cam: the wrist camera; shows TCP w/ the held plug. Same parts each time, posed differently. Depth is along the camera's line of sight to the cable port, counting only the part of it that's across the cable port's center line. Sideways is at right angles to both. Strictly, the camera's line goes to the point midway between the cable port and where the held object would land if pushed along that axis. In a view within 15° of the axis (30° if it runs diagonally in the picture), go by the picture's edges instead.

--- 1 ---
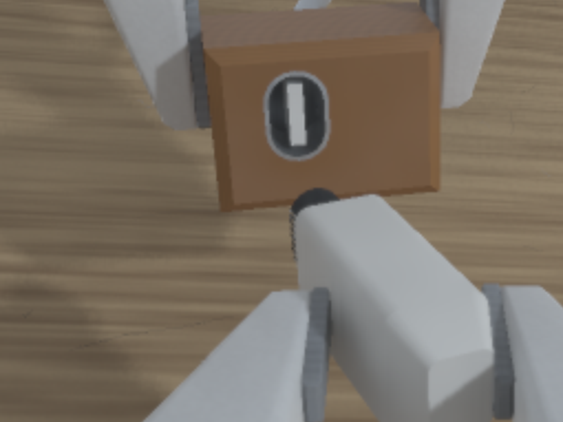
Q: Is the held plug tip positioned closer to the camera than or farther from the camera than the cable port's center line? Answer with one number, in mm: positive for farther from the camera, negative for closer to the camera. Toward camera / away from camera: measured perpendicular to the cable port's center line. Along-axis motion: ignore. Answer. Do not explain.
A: 9.5

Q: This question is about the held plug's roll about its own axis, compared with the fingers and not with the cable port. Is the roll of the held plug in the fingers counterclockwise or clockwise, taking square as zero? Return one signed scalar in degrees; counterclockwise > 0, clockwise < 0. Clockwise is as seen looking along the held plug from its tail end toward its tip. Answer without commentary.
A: 0

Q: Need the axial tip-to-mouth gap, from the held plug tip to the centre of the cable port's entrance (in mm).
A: 17.8 mm

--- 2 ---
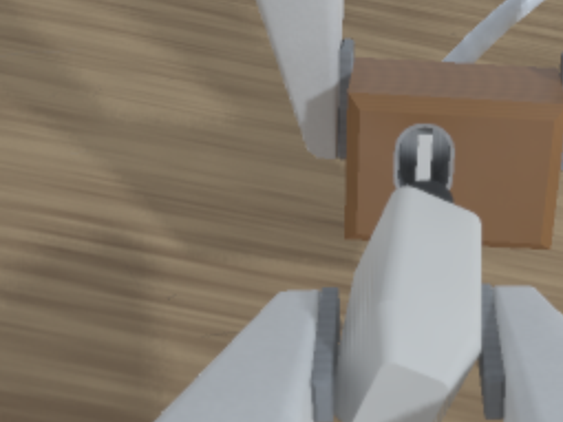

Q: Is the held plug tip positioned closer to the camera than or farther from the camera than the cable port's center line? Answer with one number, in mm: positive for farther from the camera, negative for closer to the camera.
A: -2.5

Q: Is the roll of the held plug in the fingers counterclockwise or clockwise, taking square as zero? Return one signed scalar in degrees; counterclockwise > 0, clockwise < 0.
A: -25

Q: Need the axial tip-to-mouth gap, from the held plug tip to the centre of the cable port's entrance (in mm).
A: 24.0 mm

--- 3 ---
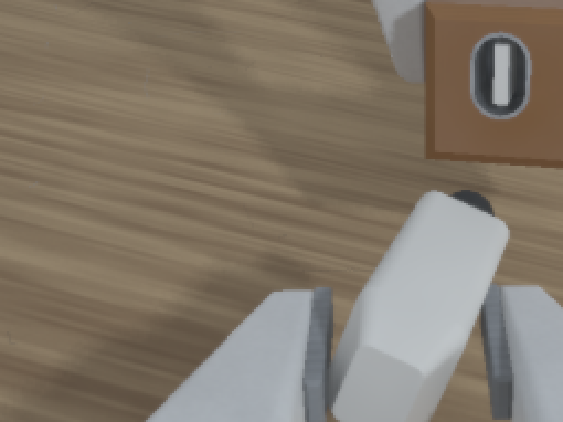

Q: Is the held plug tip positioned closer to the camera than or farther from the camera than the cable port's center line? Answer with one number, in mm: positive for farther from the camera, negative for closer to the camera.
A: 12.9

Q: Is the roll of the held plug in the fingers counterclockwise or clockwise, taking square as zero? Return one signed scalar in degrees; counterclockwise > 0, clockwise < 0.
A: -22

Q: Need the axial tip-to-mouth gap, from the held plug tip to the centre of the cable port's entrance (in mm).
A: 28.3 mm
